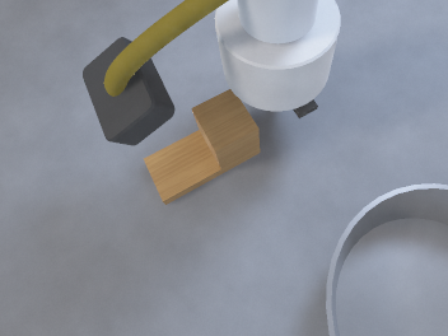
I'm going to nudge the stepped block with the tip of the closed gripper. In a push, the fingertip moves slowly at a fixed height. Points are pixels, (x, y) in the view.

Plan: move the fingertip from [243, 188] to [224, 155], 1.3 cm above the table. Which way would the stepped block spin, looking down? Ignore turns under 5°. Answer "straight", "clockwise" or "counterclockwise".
straight

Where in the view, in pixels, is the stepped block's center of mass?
[217, 139]

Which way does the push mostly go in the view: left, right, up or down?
up
